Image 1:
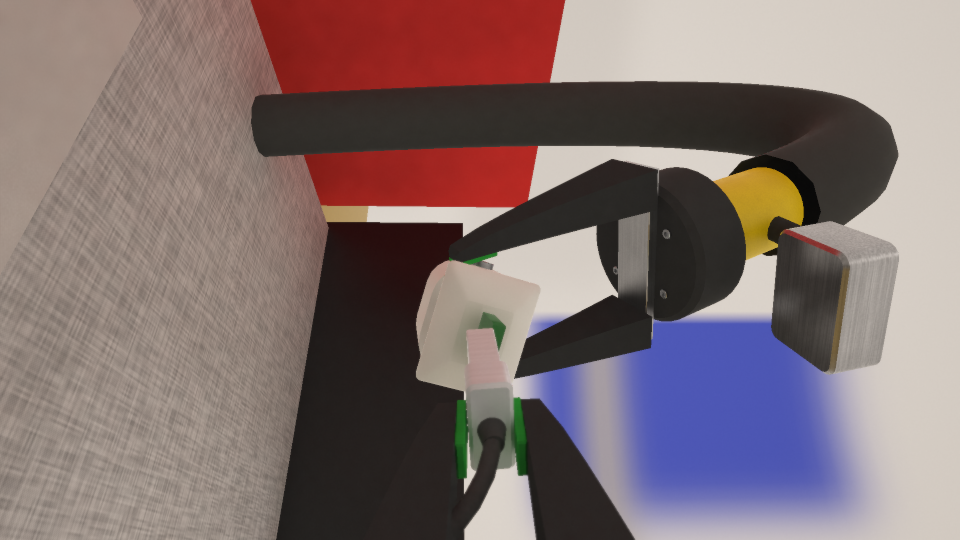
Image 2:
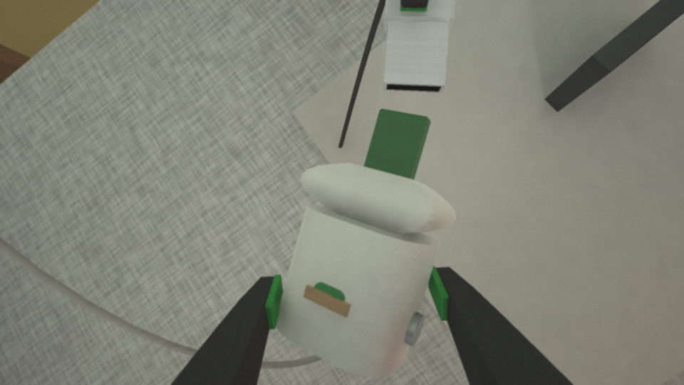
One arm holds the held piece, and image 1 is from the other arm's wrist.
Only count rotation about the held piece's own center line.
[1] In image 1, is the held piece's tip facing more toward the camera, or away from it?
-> toward
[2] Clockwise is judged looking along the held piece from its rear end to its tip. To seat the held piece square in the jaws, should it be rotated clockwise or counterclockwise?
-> clockwise
